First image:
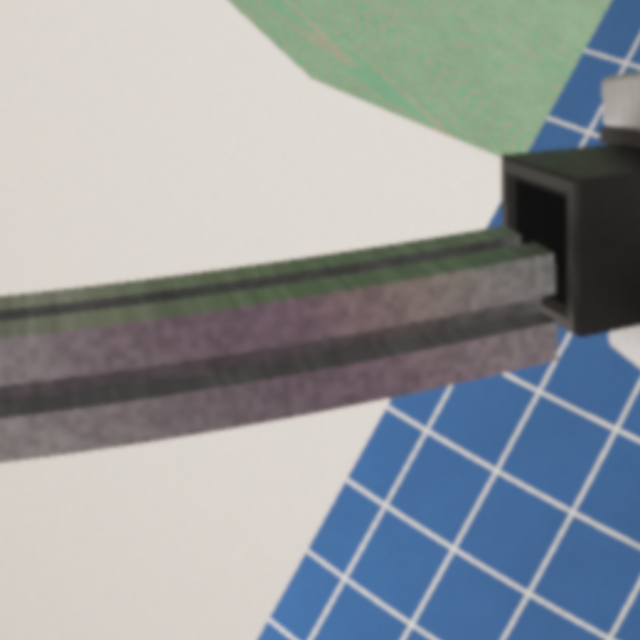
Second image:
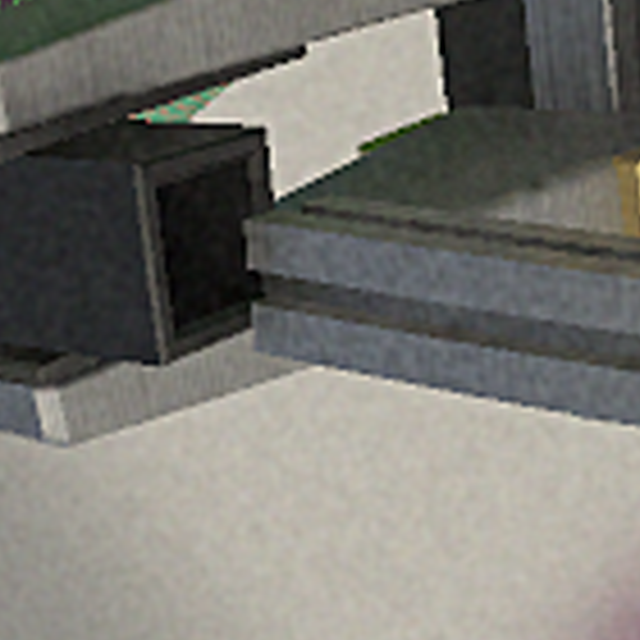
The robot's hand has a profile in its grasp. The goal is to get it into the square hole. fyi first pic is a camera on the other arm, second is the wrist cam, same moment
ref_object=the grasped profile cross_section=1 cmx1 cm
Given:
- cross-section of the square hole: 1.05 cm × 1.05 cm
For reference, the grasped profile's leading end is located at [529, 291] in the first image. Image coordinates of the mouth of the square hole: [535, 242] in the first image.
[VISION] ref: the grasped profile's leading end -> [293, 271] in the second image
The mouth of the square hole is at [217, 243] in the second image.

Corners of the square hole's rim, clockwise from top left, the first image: [509, 179], [563, 199], [563, 309], [510, 281]
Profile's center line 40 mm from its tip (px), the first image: [78, 367]
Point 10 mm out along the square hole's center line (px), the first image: [438, 255]
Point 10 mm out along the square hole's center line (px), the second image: [316, 252]
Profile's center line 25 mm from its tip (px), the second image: [558, 316]
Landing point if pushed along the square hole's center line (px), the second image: [262, 268]
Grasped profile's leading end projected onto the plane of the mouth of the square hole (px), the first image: [560, 285]
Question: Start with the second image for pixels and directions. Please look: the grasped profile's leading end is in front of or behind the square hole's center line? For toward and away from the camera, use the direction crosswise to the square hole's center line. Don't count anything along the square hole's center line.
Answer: Behind
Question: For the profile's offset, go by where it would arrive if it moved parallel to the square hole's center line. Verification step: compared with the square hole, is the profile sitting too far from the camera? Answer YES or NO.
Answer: YES
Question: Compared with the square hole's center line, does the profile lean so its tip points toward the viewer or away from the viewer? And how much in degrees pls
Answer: Away, 0.8 deg
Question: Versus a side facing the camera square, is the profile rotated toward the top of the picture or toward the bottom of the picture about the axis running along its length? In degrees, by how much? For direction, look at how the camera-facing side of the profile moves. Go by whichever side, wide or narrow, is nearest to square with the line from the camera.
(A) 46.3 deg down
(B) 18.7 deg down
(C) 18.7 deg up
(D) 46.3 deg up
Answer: B
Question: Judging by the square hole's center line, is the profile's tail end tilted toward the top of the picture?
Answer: No
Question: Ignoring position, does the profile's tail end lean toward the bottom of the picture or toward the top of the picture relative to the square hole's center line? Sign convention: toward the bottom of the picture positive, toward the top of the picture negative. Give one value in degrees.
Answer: 3.3
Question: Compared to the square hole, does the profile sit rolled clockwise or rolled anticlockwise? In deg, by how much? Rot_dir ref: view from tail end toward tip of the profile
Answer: Clockwise, 1.7 deg
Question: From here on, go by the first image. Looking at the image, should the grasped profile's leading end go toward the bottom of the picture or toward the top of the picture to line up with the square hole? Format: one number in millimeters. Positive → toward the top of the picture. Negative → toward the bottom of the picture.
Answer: 4.4
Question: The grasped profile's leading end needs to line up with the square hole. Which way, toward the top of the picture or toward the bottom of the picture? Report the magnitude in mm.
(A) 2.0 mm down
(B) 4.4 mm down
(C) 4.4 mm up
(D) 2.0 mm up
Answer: C
